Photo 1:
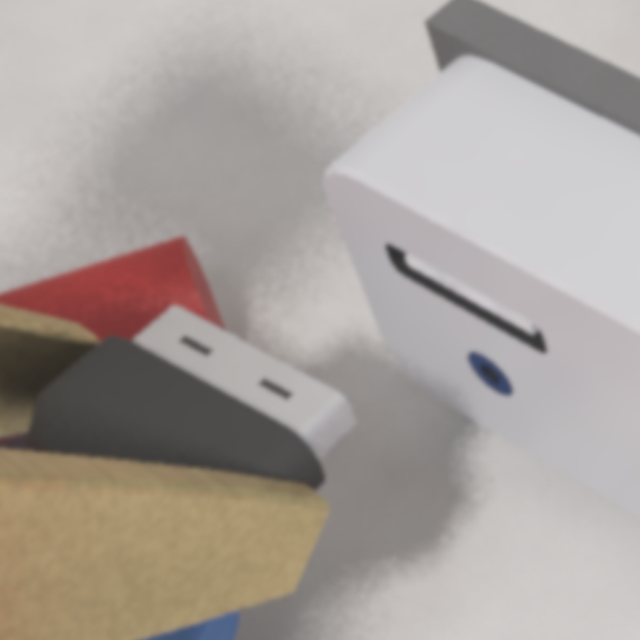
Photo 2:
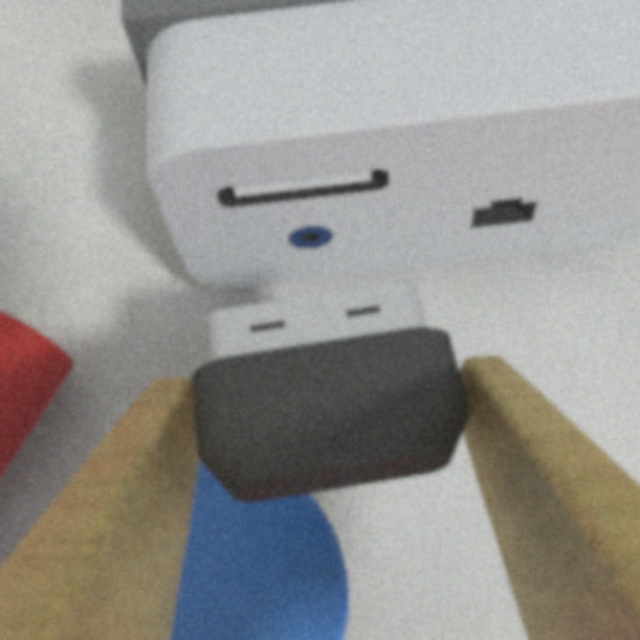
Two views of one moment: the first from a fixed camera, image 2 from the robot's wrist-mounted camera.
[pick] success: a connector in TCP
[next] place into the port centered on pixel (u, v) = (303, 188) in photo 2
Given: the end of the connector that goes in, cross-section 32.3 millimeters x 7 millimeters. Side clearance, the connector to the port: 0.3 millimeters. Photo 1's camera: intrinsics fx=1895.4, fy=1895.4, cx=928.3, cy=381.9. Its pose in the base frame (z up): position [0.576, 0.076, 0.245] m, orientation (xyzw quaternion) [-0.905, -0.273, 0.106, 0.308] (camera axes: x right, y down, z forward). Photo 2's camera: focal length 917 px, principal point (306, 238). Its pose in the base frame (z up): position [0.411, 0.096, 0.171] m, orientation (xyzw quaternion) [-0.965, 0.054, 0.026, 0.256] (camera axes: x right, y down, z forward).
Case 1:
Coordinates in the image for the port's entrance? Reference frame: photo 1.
(465, 298)
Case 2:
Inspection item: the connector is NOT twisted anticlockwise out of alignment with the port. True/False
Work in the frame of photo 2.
True
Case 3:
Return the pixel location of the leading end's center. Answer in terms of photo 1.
(263, 364)
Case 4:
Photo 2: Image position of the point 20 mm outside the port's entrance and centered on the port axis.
(313, 282)
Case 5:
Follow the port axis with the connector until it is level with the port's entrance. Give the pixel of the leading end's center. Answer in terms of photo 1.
(435, 210)
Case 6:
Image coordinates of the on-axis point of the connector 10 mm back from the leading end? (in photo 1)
(210, 412)
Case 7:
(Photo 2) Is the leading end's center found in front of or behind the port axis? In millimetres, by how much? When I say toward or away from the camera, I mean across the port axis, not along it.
19.6 mm in front
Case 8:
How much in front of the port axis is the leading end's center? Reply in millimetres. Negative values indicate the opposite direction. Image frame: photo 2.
19.6
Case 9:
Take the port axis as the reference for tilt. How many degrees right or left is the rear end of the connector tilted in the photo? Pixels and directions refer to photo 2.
4° right.
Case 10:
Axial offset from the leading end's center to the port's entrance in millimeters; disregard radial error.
34.1 mm
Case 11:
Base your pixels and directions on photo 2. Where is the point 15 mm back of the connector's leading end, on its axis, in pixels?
(328, 395)
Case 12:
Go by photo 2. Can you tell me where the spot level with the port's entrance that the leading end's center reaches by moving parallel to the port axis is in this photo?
(293, 127)
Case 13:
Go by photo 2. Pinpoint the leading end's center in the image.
(312, 305)
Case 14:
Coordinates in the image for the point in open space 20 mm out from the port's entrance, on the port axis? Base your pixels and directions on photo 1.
(373, 384)
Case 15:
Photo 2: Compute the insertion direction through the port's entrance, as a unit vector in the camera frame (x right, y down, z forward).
[-0.09, -0.86, 0.50]
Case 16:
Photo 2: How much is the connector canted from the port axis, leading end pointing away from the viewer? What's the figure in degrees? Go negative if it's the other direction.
4
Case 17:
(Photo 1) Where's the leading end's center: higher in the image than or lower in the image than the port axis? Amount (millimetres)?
12.3 mm higher
